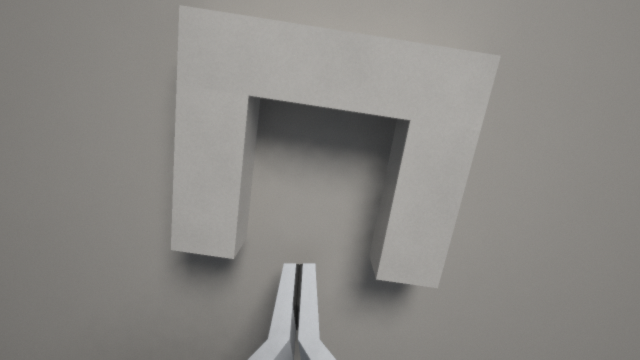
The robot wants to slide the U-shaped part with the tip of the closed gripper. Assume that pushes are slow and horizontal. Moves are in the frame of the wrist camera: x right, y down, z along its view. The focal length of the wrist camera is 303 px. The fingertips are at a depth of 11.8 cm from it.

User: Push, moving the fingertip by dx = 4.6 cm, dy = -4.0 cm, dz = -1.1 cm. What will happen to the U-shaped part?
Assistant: It slides, and turns counterclockwise by about 25° (seen from above).

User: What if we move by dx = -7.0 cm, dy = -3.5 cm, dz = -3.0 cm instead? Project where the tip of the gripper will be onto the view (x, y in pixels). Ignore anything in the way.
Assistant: (53, 190)
